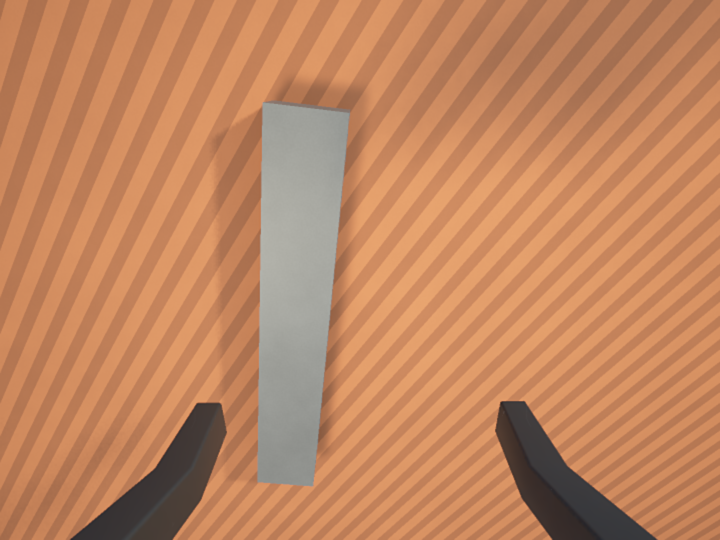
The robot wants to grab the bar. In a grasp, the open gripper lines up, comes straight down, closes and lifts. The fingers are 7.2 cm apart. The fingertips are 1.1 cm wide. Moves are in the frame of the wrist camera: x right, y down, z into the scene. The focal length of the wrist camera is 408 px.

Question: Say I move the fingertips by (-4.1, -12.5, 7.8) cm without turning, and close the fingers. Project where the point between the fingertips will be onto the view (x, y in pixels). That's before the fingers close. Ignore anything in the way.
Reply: (270, 81)

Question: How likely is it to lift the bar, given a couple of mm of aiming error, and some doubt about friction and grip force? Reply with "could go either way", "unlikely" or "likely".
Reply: unlikely
